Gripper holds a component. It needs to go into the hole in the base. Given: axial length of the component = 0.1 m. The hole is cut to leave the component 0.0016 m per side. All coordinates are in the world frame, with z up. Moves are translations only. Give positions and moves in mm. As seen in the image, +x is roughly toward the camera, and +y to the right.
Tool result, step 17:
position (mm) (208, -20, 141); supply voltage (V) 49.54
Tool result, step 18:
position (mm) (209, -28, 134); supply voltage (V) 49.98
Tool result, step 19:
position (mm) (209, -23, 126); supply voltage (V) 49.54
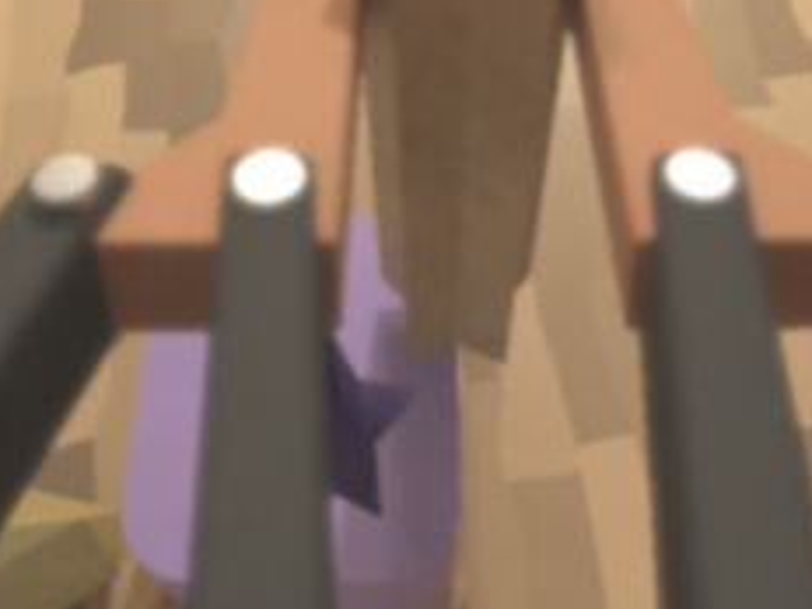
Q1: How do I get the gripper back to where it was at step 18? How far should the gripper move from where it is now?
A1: (0, -5, 8)

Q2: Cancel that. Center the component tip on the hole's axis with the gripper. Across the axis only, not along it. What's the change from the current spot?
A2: (18, -21, 0)

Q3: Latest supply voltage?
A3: 49.54 V
